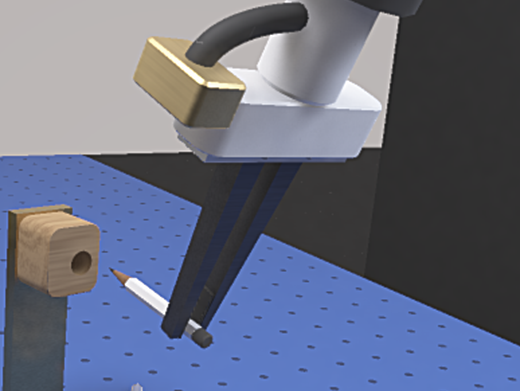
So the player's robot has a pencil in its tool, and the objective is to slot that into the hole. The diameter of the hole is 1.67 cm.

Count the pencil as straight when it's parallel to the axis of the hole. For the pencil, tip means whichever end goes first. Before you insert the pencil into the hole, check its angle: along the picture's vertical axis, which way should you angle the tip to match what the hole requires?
Down
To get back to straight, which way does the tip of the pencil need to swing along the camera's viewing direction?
Away from the camera
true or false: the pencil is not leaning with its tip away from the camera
true
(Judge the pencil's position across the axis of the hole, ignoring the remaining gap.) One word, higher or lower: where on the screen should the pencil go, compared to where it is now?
lower
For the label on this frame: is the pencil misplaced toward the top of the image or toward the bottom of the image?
Top
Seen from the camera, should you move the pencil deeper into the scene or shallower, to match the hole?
Deeper
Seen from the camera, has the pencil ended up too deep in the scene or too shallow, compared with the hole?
Too shallow
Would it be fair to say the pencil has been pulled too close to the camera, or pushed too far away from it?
pulled
